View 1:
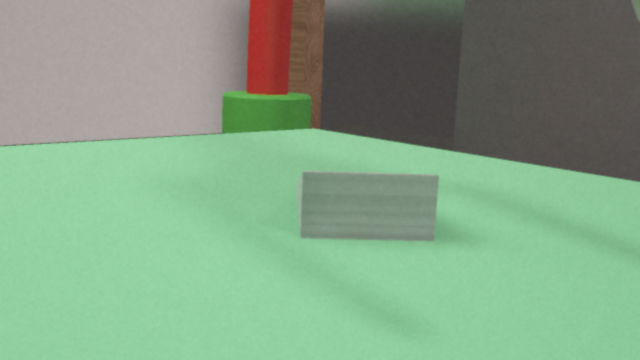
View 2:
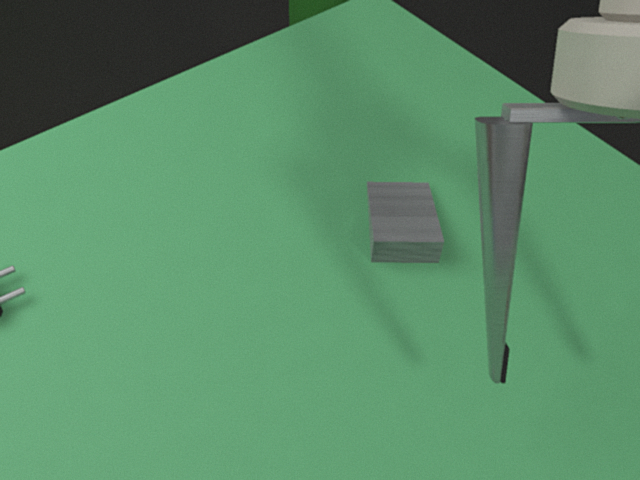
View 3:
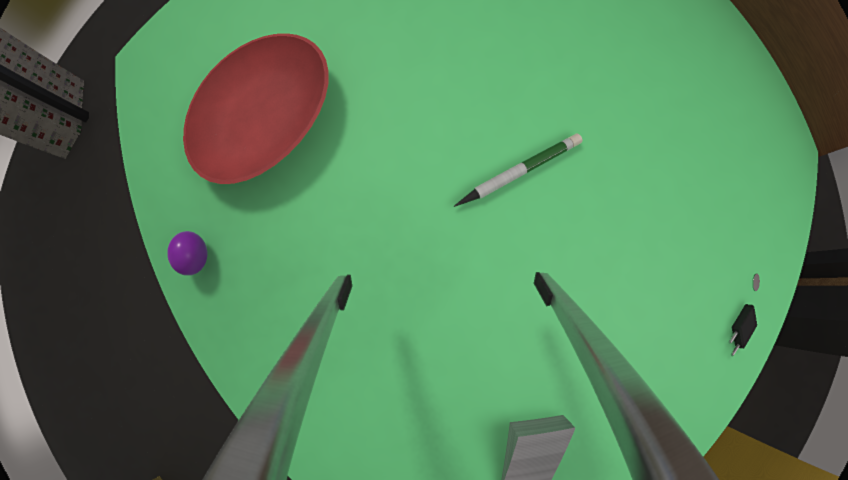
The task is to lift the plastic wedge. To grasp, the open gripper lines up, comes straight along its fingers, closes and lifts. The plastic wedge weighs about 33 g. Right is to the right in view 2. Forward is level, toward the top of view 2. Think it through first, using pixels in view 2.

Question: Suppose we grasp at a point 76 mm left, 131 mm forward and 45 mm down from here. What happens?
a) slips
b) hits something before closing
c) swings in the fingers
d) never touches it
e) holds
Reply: Open fingertips: (335, 226) and (469, 225)
Their height above the table: 8 mm
Way in: clear.
The fingers overlap it by 8 mm from their tips.
Width at the pads: 42 mm
Once gripped, the pads press on it head-on.
Weight: about 33 g
Center of mass: (403, 224)
The pads can hold that.
Answer: e
